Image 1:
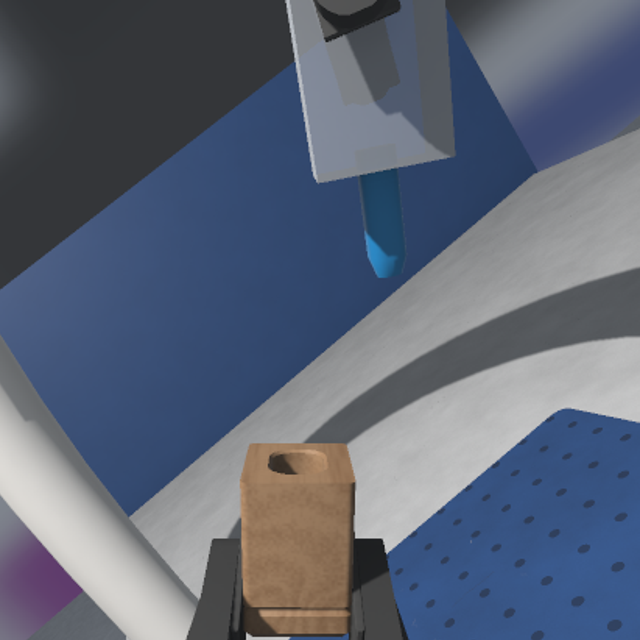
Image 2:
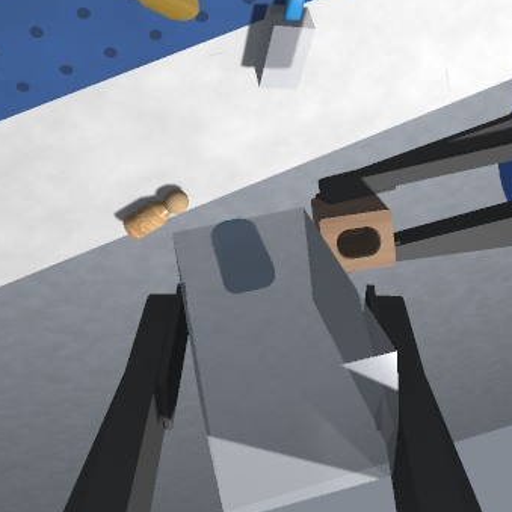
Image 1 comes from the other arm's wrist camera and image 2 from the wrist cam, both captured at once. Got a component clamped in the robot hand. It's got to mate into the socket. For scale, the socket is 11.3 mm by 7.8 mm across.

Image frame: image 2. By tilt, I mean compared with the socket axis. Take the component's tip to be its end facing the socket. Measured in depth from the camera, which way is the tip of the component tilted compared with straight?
Toward the camera

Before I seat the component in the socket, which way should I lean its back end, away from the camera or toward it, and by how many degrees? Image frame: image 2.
Toward the camera, by 11.7 degrees.

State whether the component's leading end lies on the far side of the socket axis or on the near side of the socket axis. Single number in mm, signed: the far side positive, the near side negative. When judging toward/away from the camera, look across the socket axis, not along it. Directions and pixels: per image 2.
-20

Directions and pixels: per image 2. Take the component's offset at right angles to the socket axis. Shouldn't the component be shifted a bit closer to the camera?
No

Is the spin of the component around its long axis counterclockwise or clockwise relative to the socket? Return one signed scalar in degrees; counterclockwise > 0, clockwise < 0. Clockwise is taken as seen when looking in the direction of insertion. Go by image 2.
-0.3

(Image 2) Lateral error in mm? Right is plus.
-28 mm

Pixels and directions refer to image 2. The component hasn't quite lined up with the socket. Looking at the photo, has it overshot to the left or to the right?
It has overshot to the left.

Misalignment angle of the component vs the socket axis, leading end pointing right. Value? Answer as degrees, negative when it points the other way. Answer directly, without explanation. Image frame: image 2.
-7.3

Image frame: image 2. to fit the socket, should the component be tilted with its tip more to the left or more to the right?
right

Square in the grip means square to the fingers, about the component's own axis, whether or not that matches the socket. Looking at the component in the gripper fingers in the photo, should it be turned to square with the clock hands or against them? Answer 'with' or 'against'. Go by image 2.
with

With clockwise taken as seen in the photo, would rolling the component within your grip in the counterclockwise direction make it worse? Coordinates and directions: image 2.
Yes

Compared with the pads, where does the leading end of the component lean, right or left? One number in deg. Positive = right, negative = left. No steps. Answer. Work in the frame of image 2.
-12.9
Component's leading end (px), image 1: (389, 273)
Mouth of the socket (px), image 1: (297, 461)
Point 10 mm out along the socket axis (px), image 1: (298, 394)
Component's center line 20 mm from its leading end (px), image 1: (375, 153)
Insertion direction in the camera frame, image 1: [0.00, 0.95, 0.30]
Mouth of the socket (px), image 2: (358, 242)
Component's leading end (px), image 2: (231, 228)
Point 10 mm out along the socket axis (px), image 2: (365, 254)
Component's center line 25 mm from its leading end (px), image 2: (253, 287)
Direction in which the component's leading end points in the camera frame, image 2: [-0.23, -0.40, 0.89]
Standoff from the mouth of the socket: 26 mm
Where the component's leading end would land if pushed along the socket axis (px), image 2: (234, 199)
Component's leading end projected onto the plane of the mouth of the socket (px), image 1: (382, 413)

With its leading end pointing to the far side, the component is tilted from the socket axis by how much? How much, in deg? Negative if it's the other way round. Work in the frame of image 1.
9.6

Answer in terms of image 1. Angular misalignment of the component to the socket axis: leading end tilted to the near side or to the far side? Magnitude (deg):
9.6 deg to the far side
